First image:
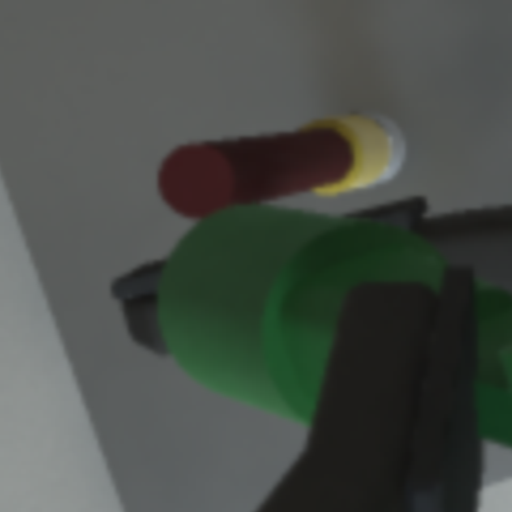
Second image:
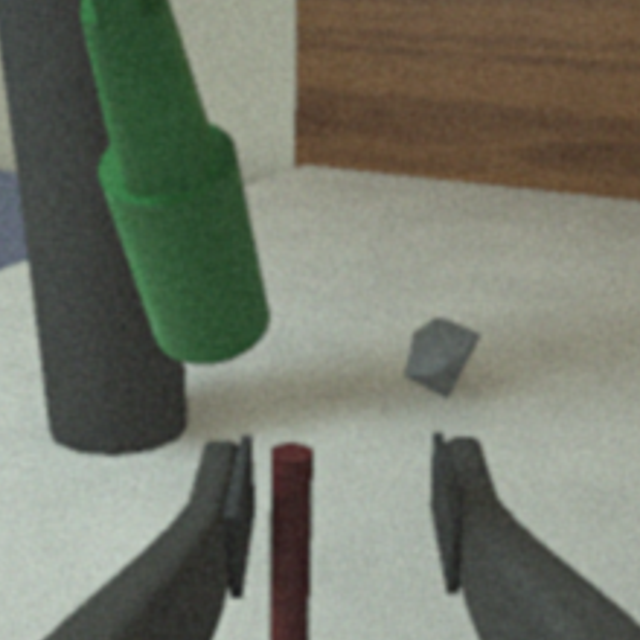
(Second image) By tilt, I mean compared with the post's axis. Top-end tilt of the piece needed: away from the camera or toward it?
The top end needs tilting 27° away from the camera.
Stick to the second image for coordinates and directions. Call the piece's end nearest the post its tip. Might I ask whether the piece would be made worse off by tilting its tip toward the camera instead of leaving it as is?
No
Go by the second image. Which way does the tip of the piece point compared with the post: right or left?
Right
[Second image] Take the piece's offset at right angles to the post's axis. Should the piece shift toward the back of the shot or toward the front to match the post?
Toward the back
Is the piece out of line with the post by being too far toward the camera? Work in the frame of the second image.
Yes
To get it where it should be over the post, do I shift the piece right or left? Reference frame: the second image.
right
